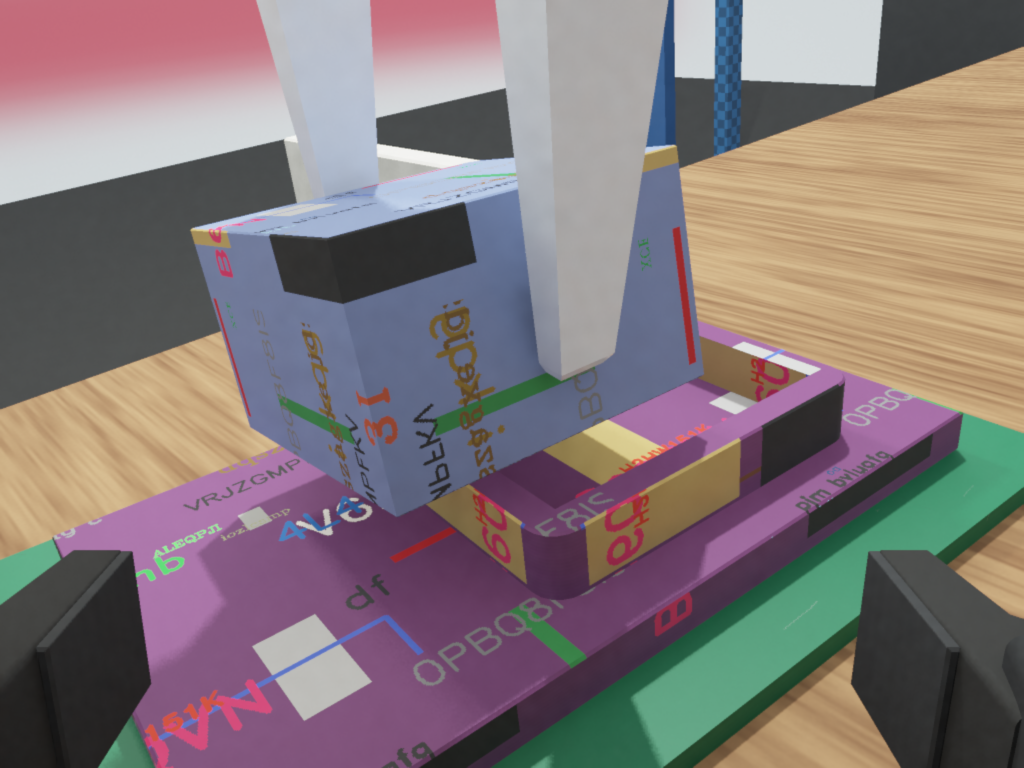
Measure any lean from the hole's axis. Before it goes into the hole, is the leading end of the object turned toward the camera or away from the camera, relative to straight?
toward

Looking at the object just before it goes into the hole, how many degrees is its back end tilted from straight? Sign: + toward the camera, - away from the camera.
-8.1°

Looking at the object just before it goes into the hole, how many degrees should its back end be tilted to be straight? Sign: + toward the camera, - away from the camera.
+8.1°

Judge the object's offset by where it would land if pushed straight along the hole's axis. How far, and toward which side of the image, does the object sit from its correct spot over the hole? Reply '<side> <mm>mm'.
left 21.2mm

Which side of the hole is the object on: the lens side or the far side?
the lens side

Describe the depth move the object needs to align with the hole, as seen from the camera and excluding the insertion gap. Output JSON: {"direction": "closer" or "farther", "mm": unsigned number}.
{"direction": "farther", "mm": 15.2}

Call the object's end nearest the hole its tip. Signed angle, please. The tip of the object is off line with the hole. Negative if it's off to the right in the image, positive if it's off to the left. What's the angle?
-4.8°

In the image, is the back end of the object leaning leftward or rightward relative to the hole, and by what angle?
Leftward, 4.8°

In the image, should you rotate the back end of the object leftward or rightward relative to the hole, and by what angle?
Rightward, 4.8°
